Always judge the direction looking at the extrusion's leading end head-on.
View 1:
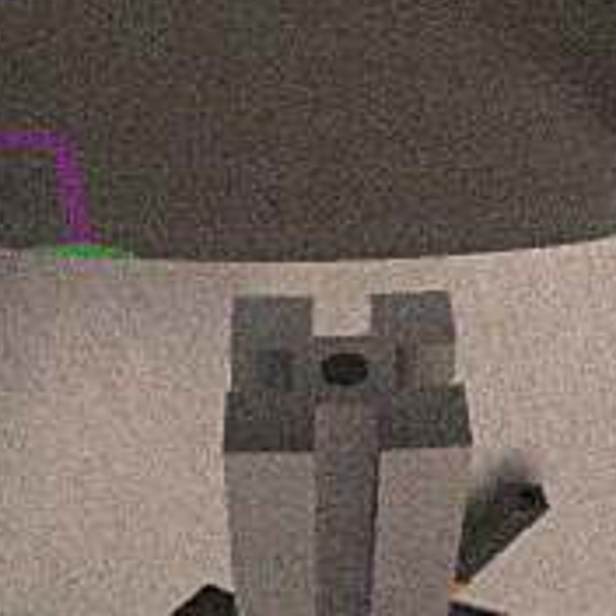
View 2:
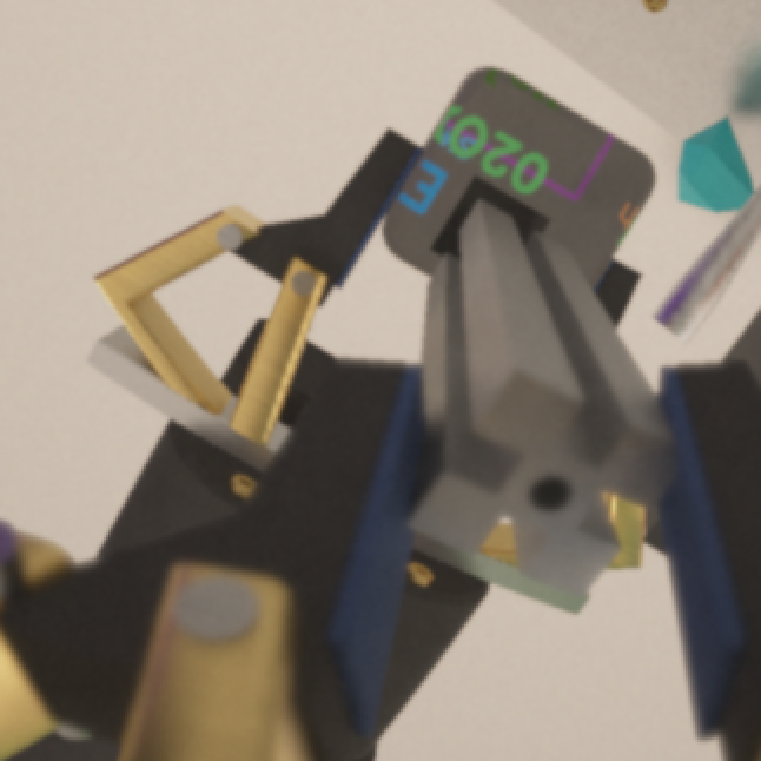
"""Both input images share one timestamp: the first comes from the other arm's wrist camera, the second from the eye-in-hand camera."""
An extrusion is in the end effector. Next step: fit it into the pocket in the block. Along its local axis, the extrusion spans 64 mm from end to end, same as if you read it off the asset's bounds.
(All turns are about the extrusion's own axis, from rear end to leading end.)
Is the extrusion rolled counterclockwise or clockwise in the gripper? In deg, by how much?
counterclockwise, 31°
